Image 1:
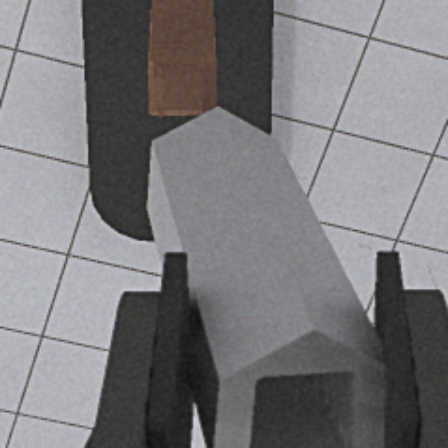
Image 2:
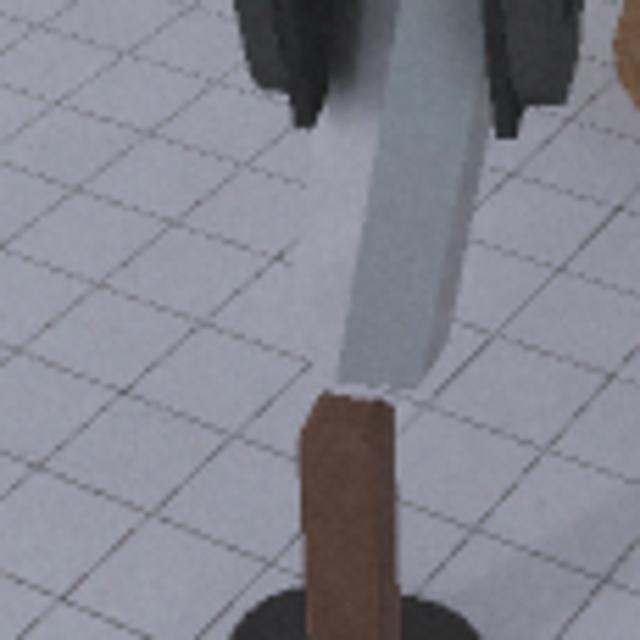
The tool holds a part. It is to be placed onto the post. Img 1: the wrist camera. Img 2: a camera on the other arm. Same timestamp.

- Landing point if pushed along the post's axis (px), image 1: (210, 119)
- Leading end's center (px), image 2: (364, 344)

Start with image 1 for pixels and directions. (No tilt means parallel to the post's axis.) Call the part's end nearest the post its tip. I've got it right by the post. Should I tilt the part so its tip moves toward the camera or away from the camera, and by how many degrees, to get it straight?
Tip toward the camera, 6.1°

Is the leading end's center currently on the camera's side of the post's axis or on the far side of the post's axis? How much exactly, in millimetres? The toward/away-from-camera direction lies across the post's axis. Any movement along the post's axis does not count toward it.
Far side, 4 mm
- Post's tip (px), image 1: (182, 93)

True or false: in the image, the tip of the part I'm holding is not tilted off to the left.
False
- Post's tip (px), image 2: (345, 410)
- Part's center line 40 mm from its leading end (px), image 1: (280, 356)
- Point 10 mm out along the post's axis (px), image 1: (181, 130)
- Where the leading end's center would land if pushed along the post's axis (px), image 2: (368, 438)
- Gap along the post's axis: 13 mm
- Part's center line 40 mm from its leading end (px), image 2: (421, 25)

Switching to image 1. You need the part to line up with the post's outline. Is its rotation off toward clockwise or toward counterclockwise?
It's off toward clockwise.

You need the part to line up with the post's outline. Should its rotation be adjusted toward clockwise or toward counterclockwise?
It should be adjusted toward counterclockwise.
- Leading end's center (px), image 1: (212, 172)
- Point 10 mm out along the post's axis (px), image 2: (342, 341)
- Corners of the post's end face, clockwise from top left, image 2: (323, 386), (386, 395), (368, 436), (304, 426)
